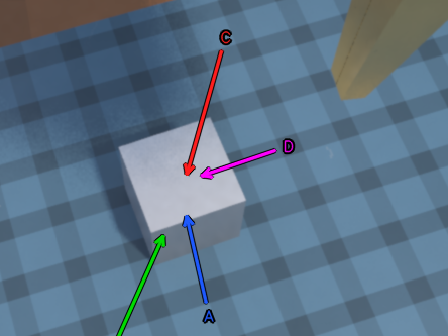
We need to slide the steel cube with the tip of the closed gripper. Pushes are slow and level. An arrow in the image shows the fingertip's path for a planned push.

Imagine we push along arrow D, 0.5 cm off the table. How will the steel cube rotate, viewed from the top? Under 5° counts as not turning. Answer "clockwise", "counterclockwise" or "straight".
counterclockwise
